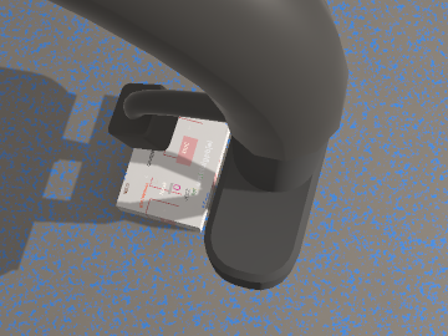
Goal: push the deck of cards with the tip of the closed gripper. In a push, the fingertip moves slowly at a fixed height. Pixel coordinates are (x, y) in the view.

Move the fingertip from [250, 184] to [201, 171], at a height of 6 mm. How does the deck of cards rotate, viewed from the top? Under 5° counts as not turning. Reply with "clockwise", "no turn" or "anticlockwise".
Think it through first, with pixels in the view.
In the view, it goes mostly left.
The center of mass is at [176, 162].
The push's line passes through the center of mass.
Pushing left, through the center of mass, slides it with almost no turn.
Answer: no turn
